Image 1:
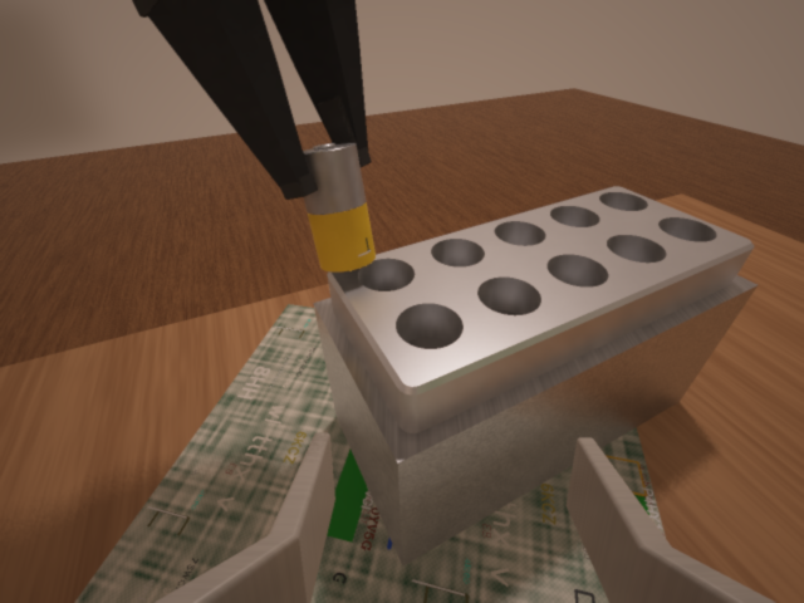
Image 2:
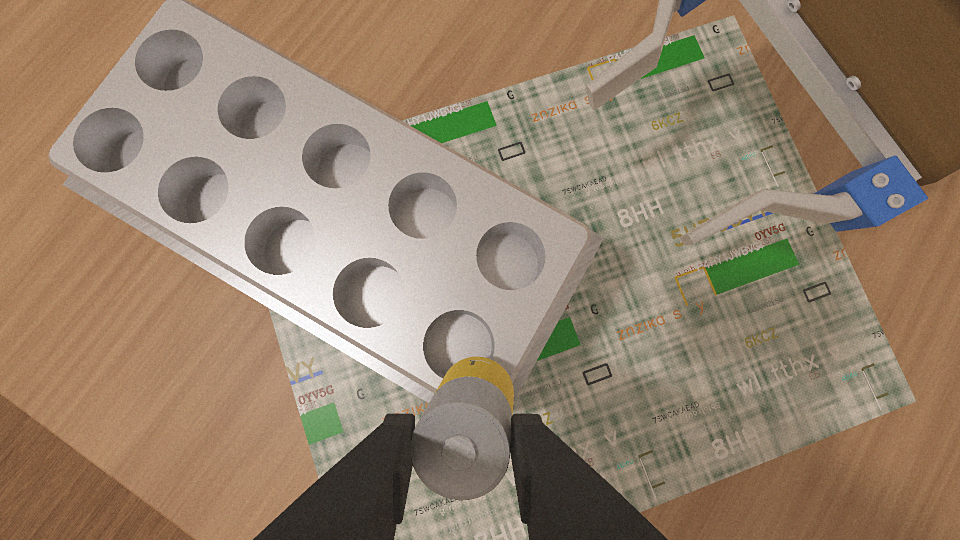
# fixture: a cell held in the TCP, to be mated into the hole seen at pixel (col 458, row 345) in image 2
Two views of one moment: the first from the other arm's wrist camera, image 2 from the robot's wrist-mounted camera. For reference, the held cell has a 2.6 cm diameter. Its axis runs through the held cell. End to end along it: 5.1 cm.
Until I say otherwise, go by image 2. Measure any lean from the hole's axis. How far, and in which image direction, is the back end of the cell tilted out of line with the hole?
7° to the left
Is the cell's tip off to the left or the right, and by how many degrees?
The right, 7°
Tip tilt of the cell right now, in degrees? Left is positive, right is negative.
-7°
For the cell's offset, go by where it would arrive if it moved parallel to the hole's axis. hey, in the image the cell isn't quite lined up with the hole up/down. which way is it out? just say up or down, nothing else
down
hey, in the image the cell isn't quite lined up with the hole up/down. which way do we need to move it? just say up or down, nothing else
up
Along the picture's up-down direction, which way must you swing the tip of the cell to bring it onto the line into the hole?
Downward
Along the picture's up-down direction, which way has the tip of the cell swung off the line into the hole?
Upward
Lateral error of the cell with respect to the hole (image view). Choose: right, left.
Right
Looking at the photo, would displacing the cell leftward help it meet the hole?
Yes
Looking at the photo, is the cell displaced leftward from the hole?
No
